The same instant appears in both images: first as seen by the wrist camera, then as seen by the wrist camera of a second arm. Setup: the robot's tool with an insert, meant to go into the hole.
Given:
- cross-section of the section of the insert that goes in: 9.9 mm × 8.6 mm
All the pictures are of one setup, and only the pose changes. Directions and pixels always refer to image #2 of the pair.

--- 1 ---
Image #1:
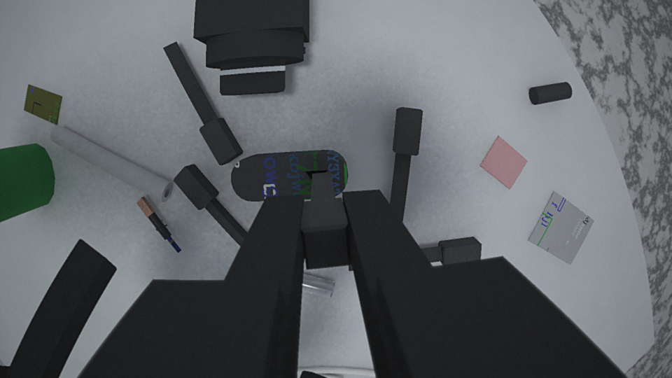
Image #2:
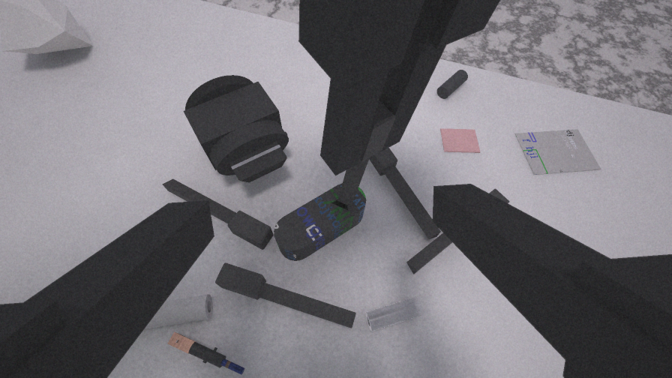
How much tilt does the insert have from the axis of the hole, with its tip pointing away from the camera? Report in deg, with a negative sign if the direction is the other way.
0
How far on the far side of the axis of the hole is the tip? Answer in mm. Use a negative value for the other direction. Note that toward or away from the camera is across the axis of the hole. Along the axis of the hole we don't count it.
1

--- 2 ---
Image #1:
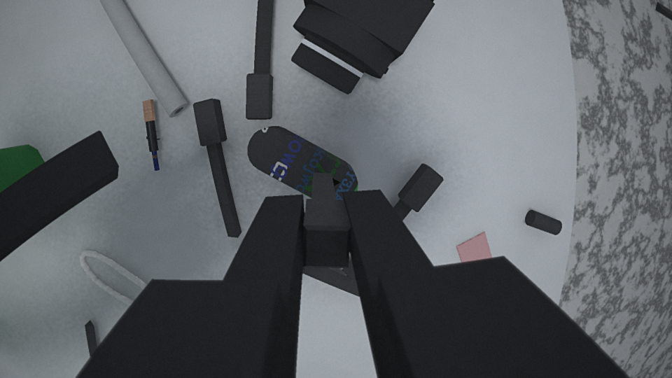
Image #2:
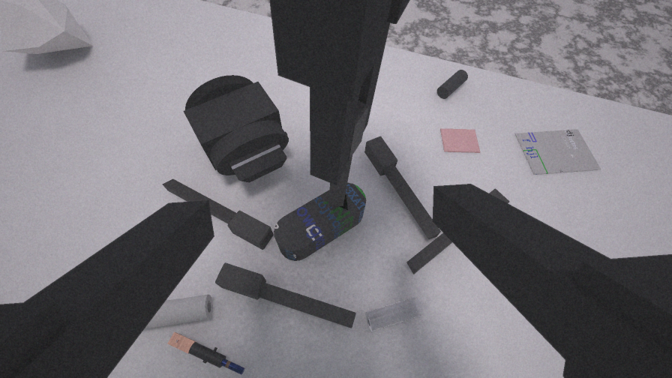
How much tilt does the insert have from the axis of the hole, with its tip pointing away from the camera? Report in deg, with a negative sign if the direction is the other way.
-1
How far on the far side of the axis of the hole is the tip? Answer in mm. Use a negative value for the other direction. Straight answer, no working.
-2

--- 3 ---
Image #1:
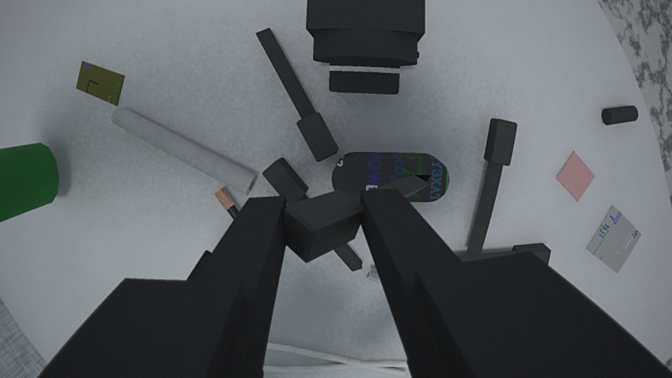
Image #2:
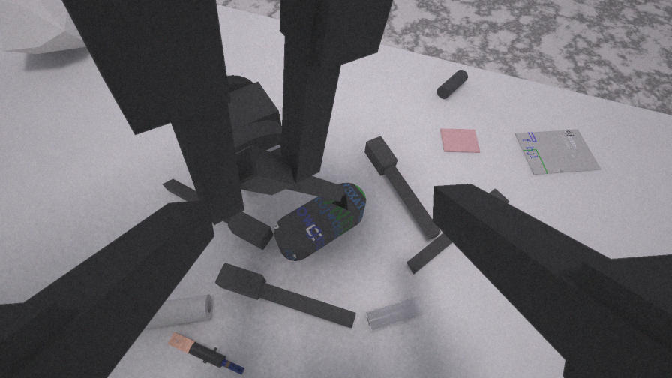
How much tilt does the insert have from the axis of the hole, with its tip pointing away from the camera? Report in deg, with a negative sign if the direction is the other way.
23
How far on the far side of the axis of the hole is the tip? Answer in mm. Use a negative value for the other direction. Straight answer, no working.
0

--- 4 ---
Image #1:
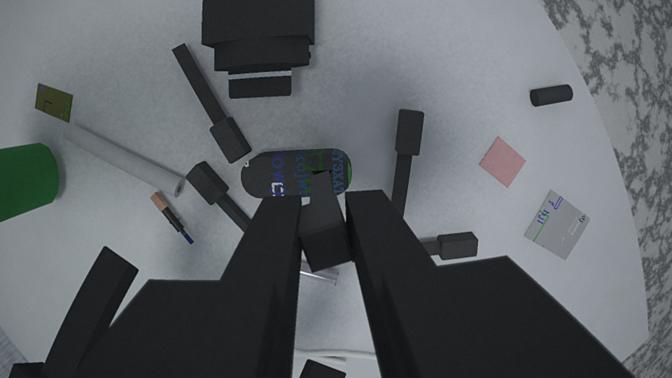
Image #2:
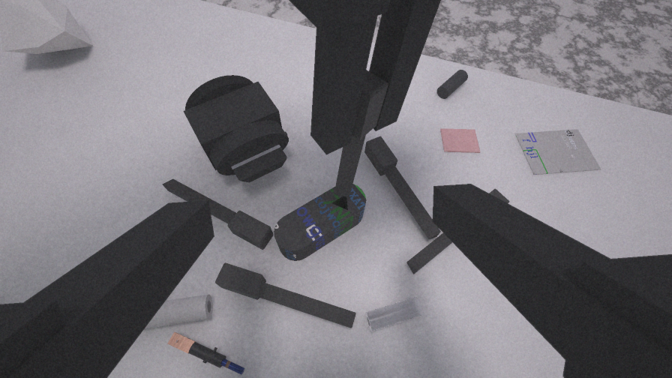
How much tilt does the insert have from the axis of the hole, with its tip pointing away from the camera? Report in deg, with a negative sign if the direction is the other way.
-4
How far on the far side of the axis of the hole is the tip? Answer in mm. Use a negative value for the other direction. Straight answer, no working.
2

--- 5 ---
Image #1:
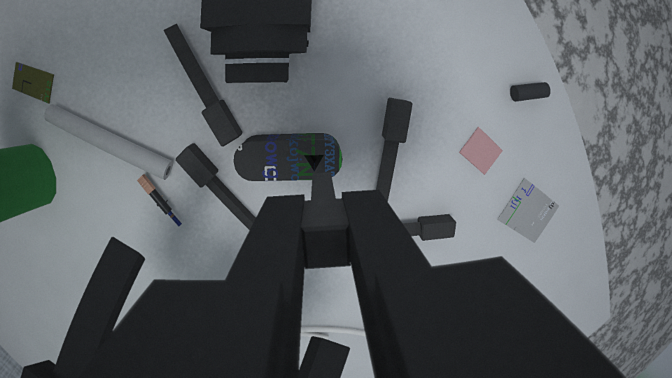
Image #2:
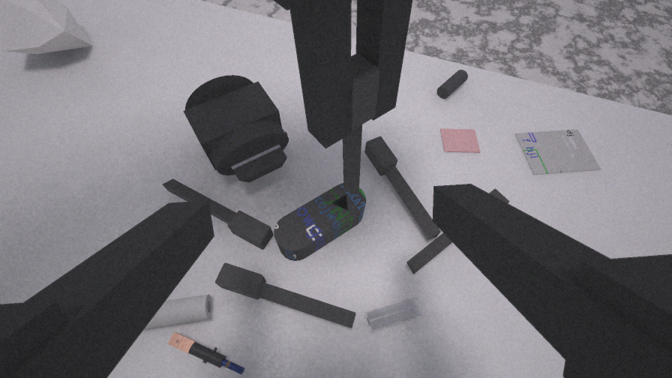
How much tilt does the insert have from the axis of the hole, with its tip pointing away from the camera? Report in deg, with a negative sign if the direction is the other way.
-4
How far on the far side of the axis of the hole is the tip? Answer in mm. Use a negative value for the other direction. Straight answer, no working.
0

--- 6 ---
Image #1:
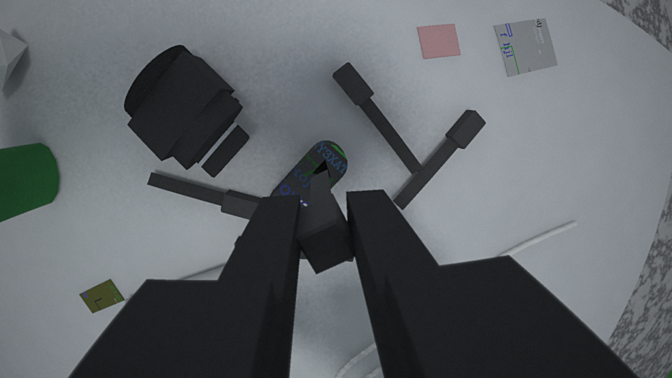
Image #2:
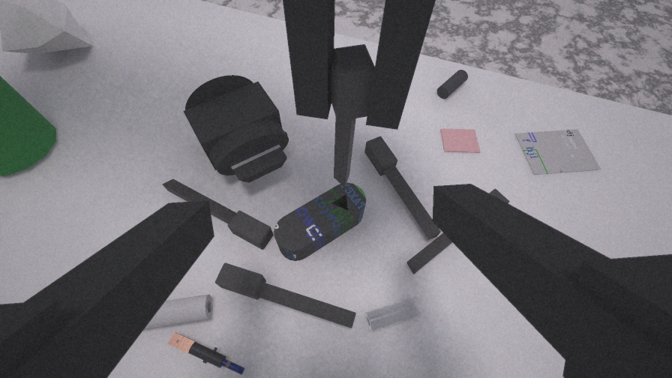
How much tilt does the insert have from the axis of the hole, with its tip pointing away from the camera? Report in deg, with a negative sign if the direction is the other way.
0
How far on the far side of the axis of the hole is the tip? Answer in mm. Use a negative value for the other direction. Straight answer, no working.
1
